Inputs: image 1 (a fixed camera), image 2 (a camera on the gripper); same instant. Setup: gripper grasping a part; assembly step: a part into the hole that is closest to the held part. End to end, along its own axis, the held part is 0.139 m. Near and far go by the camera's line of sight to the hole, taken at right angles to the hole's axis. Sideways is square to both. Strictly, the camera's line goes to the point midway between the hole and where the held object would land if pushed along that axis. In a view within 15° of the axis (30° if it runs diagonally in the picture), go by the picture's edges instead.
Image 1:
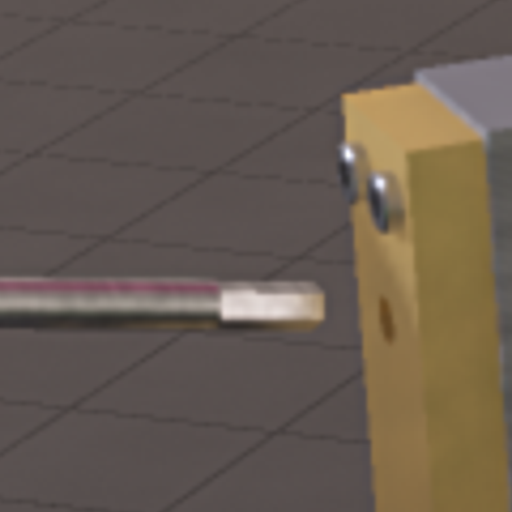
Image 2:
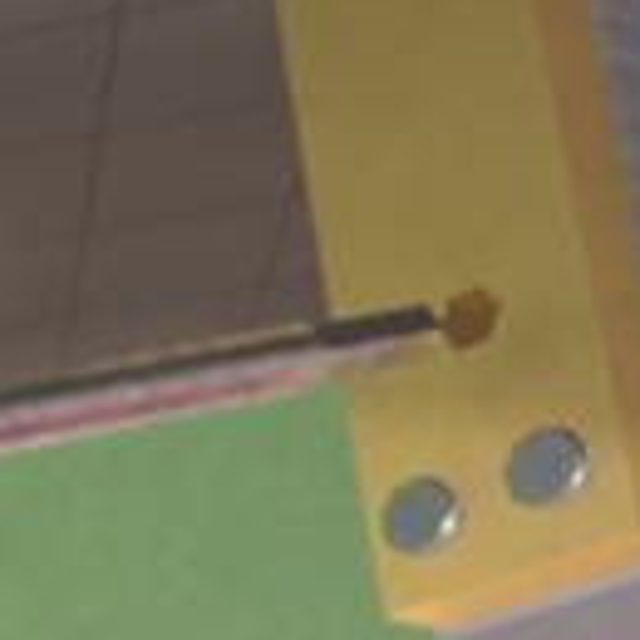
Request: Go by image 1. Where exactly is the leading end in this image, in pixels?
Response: (315, 306)
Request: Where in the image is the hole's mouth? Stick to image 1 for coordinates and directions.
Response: (386, 321)
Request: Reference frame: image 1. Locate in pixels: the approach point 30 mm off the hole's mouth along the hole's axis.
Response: (33, 383)
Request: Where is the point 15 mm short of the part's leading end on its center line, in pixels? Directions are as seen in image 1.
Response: (155, 305)
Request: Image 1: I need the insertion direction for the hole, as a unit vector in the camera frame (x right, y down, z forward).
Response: [0.90, -0.16, 0.41]
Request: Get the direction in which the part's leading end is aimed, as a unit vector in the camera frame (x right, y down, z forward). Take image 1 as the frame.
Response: [0.76, 0.02, 0.65]
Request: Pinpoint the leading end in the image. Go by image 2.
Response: (420, 334)
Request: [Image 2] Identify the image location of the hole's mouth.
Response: (469, 318)
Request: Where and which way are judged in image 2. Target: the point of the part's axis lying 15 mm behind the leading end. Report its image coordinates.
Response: (240, 369)
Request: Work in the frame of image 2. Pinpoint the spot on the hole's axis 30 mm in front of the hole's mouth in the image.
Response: (159, 226)
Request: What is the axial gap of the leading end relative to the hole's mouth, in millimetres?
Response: 5.9
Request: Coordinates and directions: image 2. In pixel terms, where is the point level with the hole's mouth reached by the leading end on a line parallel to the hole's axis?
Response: (477, 350)
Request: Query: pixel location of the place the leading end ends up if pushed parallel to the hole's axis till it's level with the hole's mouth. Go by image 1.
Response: (384, 294)
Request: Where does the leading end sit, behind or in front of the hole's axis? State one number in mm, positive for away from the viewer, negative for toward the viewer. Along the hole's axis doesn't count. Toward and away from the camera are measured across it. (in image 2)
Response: -1.6
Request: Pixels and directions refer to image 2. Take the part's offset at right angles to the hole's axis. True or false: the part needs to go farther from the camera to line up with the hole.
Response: True
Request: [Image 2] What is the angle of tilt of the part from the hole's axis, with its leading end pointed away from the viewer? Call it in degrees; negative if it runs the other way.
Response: -1
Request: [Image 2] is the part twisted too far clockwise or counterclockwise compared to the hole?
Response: clockwise
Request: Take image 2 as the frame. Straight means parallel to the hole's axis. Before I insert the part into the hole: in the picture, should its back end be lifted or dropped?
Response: Lifted
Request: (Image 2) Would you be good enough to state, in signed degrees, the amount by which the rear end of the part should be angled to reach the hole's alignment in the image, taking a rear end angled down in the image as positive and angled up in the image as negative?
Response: -19°
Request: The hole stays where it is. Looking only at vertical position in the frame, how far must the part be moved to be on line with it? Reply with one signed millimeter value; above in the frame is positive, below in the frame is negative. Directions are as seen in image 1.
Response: -2.2 mm
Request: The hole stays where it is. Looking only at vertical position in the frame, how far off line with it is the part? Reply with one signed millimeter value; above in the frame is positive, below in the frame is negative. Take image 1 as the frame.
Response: +2.2 mm
